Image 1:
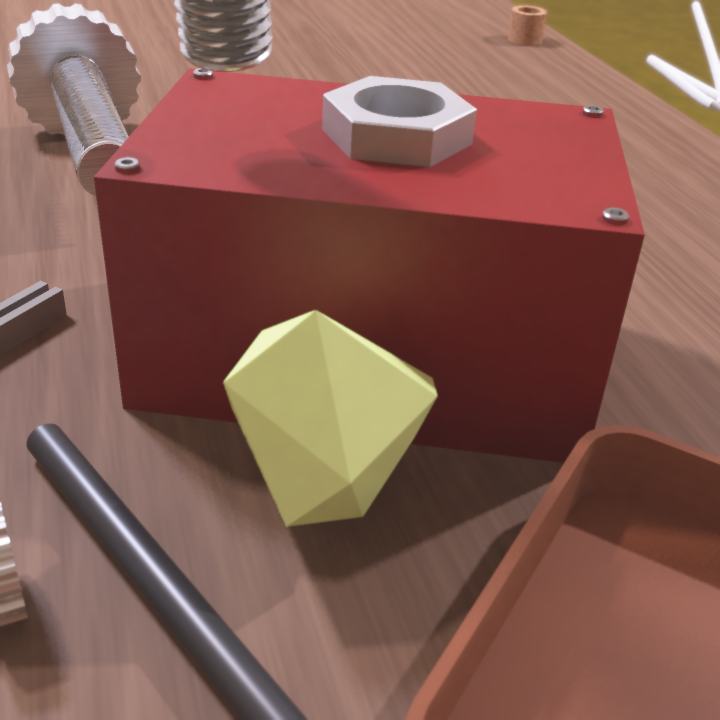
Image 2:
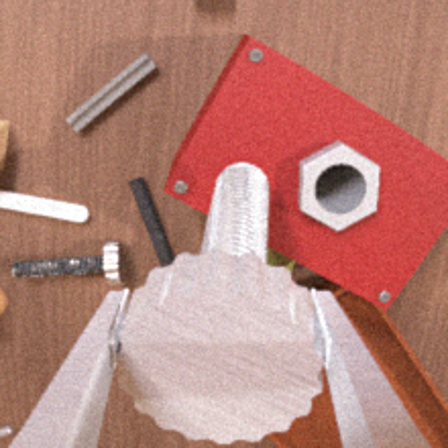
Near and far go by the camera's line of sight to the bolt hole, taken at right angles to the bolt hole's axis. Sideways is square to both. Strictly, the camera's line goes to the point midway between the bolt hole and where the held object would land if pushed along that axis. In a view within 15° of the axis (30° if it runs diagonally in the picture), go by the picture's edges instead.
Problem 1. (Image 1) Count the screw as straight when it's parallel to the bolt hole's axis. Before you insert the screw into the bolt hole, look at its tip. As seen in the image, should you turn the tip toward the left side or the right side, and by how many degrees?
The left side, 2 degrees

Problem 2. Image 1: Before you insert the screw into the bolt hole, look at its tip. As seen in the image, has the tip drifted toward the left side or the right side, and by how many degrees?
The right side, 2 degrees

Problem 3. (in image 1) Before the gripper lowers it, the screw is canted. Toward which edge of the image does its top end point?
Left

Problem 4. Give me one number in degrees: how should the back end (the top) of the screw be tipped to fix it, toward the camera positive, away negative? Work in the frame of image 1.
-9°

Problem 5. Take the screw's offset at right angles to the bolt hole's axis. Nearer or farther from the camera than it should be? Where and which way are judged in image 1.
nearer

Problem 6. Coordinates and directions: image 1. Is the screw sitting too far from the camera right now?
No

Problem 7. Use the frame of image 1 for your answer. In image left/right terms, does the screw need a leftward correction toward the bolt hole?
No

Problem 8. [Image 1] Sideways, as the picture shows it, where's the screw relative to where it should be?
Too far left

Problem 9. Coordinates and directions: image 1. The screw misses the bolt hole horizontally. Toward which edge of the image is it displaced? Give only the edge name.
left
